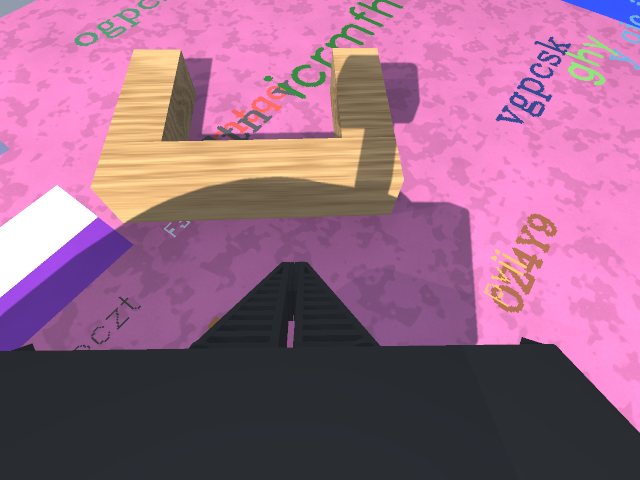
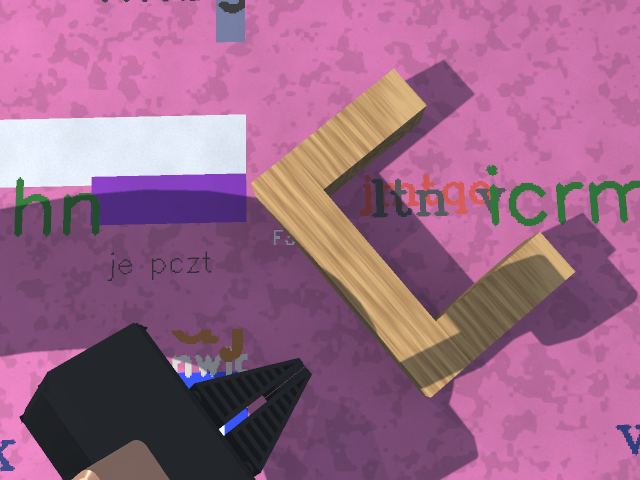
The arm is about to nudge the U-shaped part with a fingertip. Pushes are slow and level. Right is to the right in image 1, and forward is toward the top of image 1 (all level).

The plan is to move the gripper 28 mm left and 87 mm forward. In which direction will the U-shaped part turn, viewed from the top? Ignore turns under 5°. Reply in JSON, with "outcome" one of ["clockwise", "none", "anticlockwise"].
{"outcome": "none"}

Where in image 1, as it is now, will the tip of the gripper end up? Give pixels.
(245, 112)

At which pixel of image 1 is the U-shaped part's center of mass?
(257, 144)

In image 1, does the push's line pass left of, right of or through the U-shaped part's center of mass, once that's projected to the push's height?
Through it
